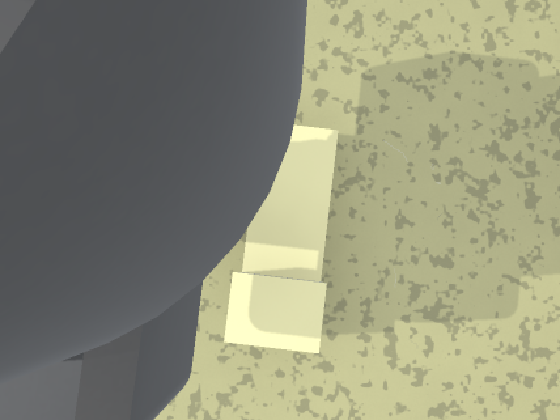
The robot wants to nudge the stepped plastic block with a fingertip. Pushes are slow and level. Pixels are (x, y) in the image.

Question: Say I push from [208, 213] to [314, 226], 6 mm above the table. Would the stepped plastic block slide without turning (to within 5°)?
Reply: No.
